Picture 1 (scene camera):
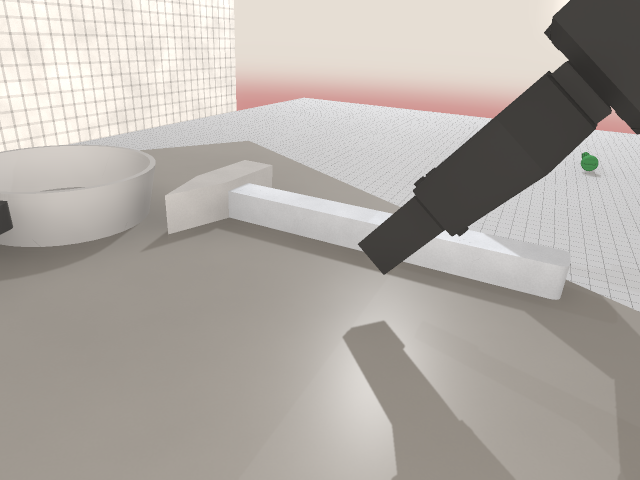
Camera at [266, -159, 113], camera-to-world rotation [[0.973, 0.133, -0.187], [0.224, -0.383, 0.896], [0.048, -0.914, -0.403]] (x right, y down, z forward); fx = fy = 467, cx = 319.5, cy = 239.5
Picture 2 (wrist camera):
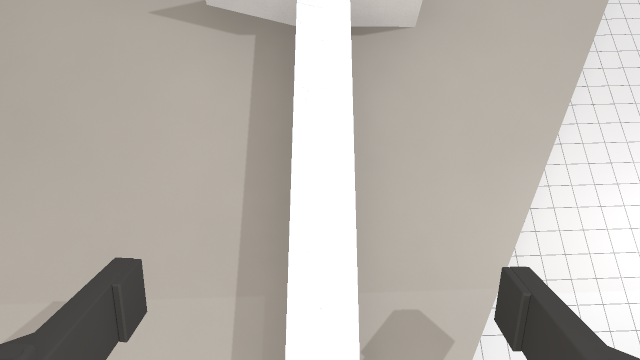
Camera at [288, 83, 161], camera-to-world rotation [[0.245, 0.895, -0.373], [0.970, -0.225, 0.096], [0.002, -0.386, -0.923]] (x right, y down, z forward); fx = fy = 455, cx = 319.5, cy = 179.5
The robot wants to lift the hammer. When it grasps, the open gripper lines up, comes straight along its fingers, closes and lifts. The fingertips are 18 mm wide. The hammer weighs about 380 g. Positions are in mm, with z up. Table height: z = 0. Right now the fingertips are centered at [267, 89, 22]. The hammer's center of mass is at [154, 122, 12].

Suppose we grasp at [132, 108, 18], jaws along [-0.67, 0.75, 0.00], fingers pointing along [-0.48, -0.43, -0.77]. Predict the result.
It's held firmly, and lifts cleanly.
